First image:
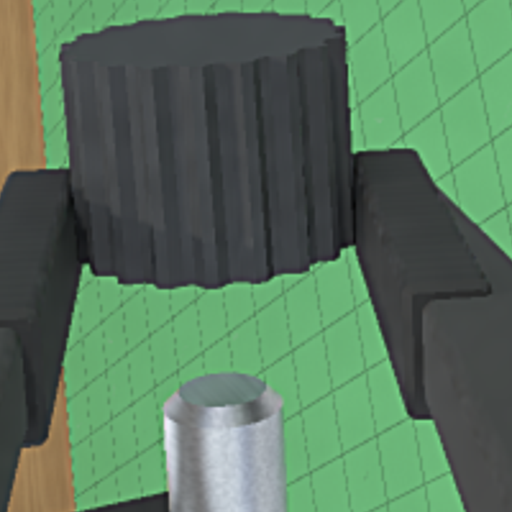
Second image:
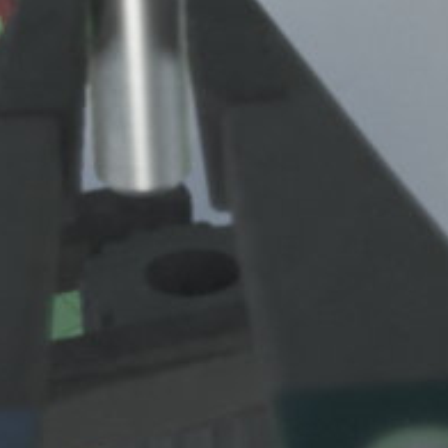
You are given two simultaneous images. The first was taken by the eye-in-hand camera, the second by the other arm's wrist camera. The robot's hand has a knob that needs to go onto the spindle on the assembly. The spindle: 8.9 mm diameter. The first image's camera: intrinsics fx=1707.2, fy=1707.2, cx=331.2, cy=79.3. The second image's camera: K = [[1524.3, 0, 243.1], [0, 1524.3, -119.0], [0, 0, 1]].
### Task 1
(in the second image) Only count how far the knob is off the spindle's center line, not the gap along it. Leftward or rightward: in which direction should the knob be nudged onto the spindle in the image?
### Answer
Leftward

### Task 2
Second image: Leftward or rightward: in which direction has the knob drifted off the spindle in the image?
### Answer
Rightward

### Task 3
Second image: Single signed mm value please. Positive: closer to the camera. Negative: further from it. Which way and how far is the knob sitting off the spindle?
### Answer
-1

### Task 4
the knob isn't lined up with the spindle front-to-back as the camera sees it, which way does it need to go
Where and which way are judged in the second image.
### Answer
forward, toward the camera
